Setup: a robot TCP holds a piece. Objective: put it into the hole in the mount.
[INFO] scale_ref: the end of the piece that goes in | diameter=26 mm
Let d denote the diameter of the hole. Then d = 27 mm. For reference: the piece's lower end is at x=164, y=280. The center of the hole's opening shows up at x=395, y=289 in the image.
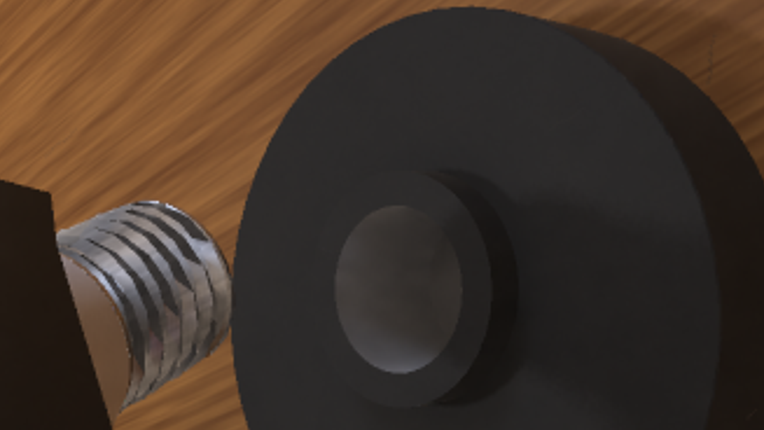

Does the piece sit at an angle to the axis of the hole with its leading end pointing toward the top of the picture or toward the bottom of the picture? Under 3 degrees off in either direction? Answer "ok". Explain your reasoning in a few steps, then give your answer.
Leading end at x=164, y=280
10 mm back along its center line: x=123, y=303
If it were straight, that would be at x=110, y=282
The difference has a component of 21.3 px toward the bottom of the picture
At about 7.08 px/mm, that's 21.3 / 7.08 = 3.0 mm
Its tail end leans asin(3.0 / 10) = 17° that way, so its leading end points toward the top of the picture
Final answer: Up

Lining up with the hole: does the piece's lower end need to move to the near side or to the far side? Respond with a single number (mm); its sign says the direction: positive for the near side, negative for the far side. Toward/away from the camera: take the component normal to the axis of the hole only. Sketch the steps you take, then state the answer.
Leading end at x=164, y=280, hole at x=395, y=289
Gap along the axis ≈ 39.1 mm
Pushed straight in, it lands at x=345, y=274
Its miss has a component of 50.1 px to the far side
Scale that way ≈ 4.54 px/mm
Offset = 50.1 / 4.54 = 11.0 mm
Final answer: +11.0

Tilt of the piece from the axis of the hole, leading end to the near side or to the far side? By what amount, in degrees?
Far side, 13 degrees

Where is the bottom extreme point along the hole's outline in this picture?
x=398, y=372

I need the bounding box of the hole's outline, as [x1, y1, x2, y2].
[335, 205, 461, 372]

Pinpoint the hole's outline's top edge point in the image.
x=392, y=206

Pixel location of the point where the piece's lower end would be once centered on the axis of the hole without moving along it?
x=215, y=298
